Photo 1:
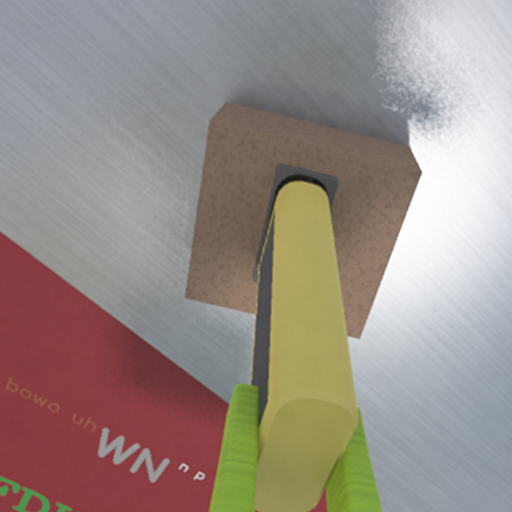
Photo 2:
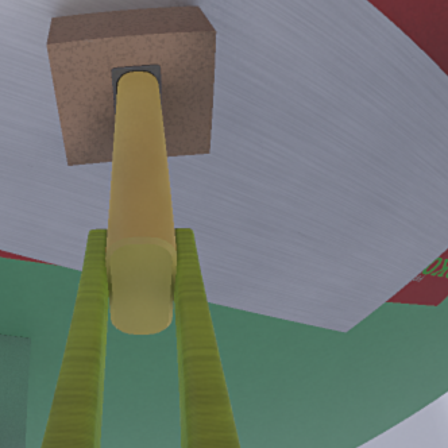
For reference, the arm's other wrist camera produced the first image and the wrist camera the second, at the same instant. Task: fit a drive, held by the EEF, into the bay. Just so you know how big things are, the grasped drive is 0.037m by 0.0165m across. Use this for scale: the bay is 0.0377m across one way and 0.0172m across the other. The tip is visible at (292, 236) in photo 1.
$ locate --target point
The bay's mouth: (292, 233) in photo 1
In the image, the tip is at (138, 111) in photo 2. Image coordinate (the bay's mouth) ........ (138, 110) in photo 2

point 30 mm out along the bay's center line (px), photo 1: (286, 272)
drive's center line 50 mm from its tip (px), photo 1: (293, 324)
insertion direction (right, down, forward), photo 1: [0.12, -0.59, 0.80]
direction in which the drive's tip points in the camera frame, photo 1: [0.05, -0.67, 0.74]
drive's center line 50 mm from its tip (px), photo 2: (140, 181)
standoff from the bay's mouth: 1.8 mm
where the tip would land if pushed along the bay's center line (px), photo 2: (138, 109)
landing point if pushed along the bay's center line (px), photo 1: (292, 234)

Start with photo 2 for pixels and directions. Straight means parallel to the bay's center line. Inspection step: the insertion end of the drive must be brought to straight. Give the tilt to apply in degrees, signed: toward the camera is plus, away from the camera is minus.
4.9°

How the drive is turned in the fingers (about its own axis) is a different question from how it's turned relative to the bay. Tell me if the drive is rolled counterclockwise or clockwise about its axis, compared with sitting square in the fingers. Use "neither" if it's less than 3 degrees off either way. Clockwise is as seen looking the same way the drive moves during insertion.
neither

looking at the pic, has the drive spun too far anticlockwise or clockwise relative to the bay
clockwise

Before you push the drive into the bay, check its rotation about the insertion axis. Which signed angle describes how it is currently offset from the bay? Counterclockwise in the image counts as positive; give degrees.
-1.6°

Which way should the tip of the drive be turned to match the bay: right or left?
Left

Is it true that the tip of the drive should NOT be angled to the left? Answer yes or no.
no
